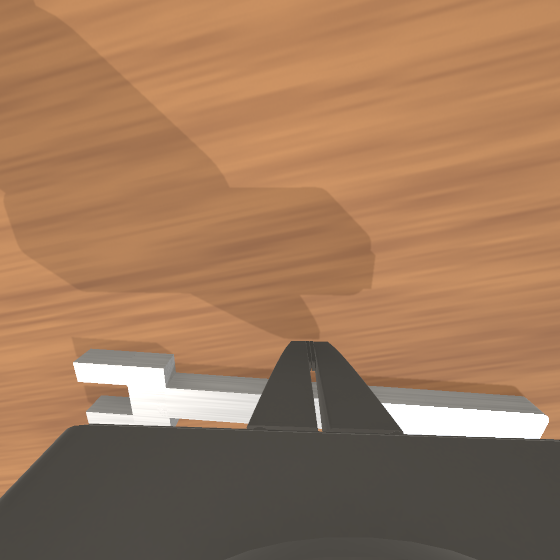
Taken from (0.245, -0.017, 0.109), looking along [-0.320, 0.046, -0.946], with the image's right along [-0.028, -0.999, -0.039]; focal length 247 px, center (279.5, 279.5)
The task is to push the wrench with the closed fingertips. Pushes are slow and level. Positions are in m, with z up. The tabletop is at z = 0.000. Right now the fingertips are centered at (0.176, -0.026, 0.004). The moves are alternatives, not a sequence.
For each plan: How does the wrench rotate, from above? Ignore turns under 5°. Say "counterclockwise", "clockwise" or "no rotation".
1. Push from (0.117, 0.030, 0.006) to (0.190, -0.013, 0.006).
clockwise
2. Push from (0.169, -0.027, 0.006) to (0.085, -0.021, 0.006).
clockwise
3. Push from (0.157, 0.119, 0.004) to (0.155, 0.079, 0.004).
no rotation
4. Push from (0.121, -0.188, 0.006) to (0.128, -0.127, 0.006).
no rotation
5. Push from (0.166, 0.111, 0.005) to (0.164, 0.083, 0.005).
no rotation
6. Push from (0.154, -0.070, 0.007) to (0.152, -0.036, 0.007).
no rotation
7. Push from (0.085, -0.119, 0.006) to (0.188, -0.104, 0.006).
counterclockwise
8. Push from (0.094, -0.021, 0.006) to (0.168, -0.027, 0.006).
counterclockwise
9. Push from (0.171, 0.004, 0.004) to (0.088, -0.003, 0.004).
counterclockwise
